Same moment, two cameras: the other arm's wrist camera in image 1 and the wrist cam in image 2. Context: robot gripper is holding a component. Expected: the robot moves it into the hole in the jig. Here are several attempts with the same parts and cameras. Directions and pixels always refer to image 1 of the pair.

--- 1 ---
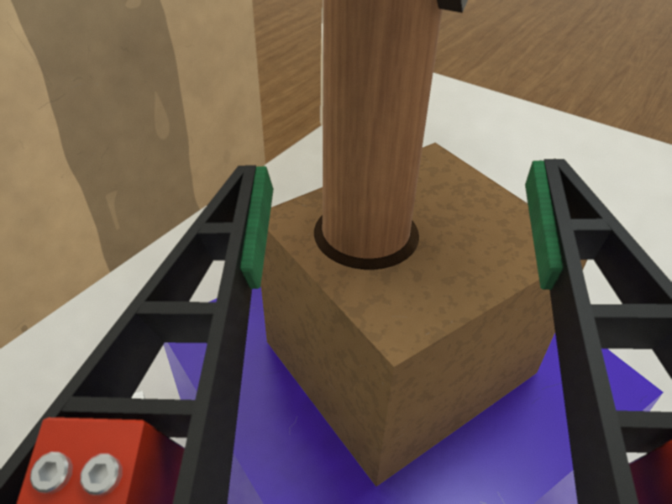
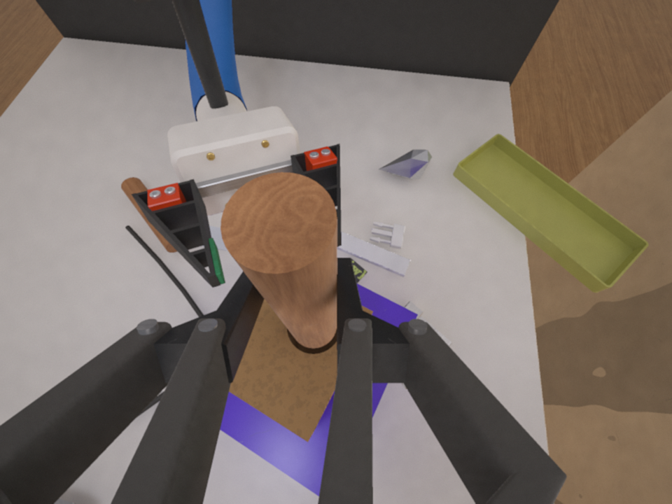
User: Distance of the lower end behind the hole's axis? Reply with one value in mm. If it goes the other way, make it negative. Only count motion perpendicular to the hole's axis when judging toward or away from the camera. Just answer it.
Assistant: -0.1

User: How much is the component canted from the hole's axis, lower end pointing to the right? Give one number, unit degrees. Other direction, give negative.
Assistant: 0

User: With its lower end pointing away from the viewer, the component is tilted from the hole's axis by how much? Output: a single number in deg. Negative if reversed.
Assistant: 0

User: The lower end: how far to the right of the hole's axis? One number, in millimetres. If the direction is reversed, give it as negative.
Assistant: -0.2
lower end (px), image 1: [366, 228]
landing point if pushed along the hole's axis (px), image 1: [365, 233]
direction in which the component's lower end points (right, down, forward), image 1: [-0.02, 0.73, 0.68]

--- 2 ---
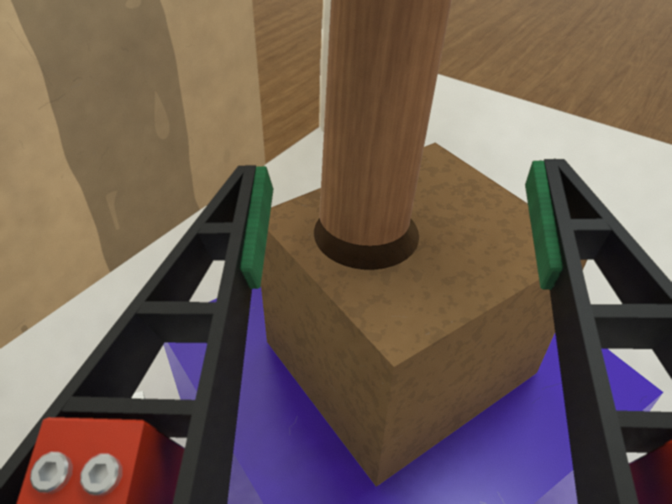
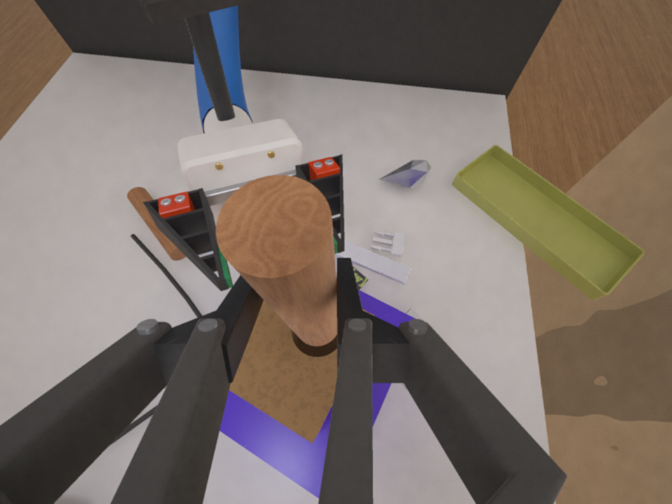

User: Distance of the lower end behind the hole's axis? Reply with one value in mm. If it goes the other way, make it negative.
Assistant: -2.1

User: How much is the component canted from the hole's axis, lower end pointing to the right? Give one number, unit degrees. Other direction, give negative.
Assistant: -2

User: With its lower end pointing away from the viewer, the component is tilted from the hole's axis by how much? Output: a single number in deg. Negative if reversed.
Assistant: -2

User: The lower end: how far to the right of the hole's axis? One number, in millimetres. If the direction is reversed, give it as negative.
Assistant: -0.9
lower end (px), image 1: [364, 216]
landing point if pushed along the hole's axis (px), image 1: [363, 237]
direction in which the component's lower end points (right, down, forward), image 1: [-0.06, 0.75, 0.66]

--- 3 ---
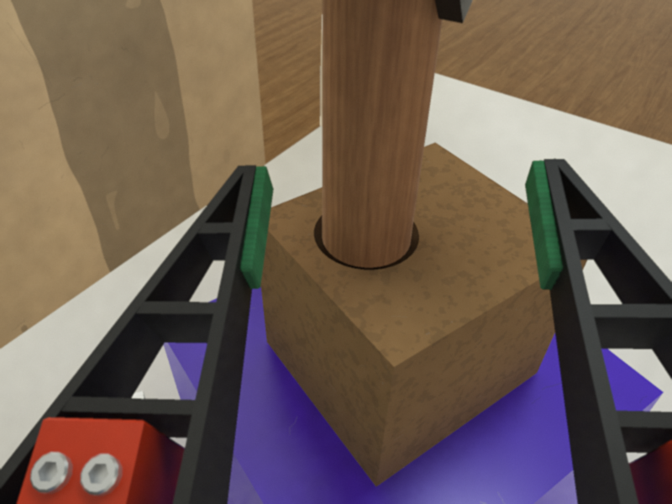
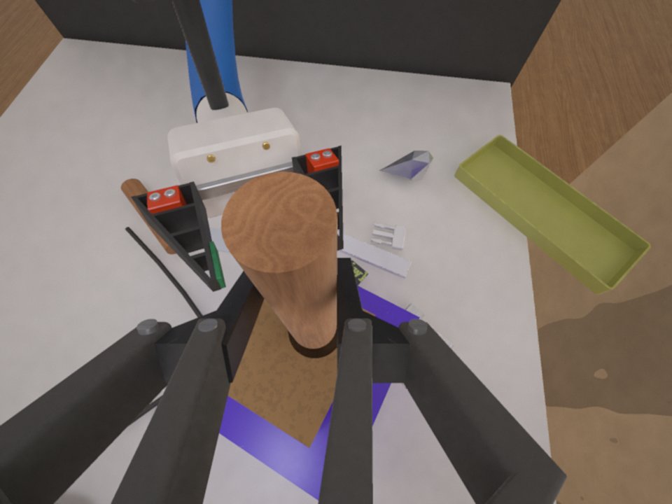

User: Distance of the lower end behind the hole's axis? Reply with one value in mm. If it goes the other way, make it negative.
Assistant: -2.7

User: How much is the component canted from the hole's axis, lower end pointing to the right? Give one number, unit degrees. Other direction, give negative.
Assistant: 0

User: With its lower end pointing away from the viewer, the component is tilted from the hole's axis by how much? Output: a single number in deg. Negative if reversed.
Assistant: 0
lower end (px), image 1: [366, 236]
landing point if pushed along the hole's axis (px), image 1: [366, 238]
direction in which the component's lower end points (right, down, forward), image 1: [-0.02, 0.73, 0.68]

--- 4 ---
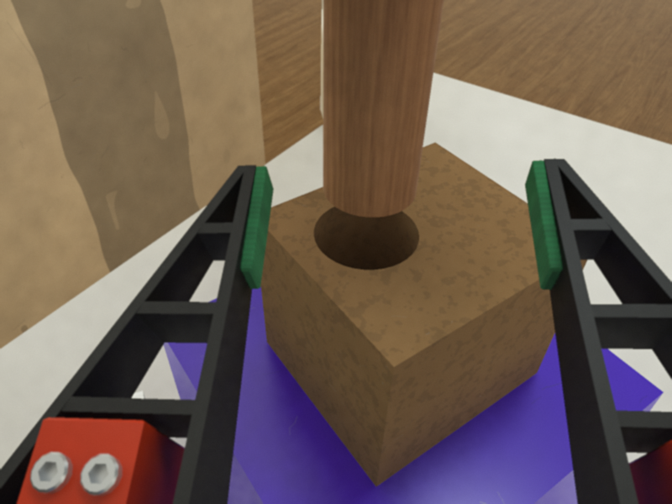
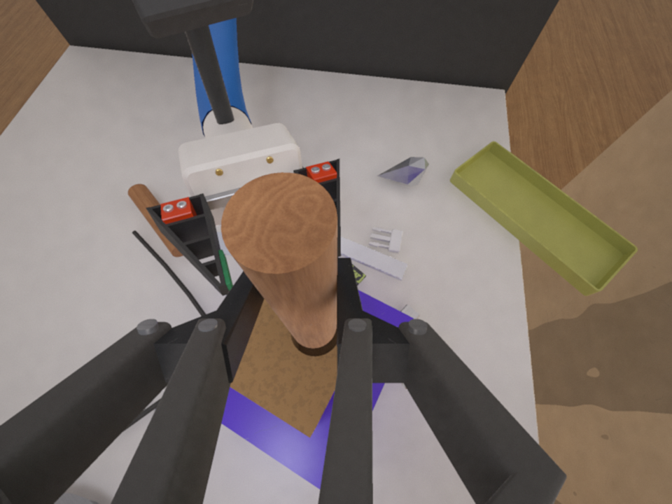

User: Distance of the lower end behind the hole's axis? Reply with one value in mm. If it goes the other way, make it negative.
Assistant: 0.0

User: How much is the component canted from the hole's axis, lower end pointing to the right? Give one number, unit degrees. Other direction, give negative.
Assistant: 0

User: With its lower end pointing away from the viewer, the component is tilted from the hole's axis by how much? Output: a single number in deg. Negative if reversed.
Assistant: 0

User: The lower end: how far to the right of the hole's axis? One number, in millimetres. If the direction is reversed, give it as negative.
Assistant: 0.0
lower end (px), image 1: [369, 187]
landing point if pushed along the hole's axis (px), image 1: [366, 232]
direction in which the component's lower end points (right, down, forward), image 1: [-0.02, 0.73, 0.68]

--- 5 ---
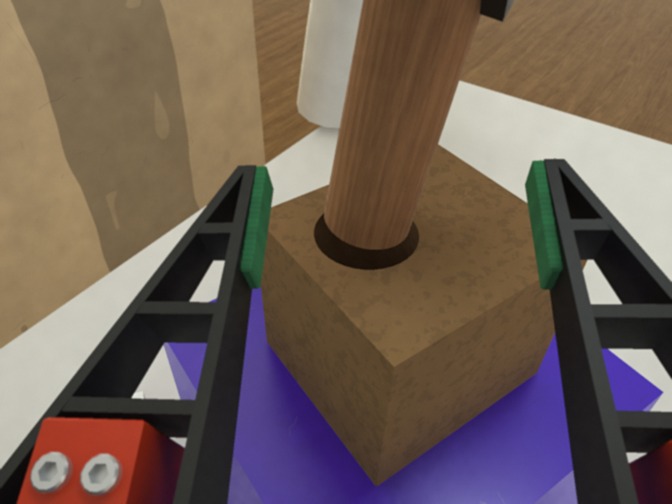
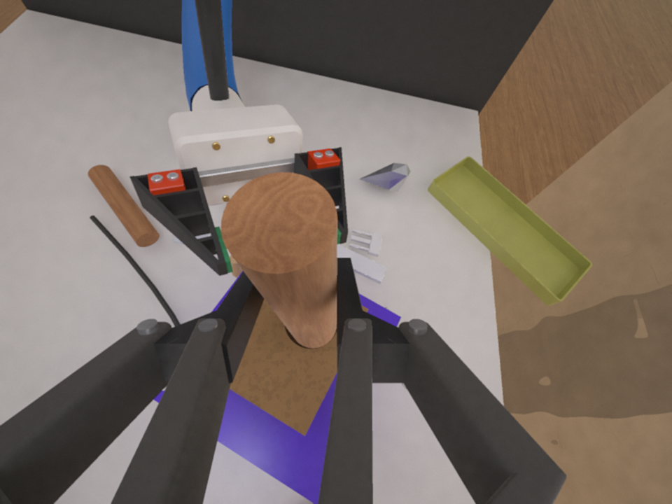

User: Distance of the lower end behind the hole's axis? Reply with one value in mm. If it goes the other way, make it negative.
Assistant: 3.1

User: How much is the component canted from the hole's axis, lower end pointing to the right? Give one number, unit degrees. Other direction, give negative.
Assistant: -8

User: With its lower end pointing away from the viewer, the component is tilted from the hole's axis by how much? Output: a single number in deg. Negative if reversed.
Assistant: 1
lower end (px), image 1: [367, 218]
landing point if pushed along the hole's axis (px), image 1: [366, 226]
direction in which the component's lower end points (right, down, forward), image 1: [-0.15, 0.70, 0.69]
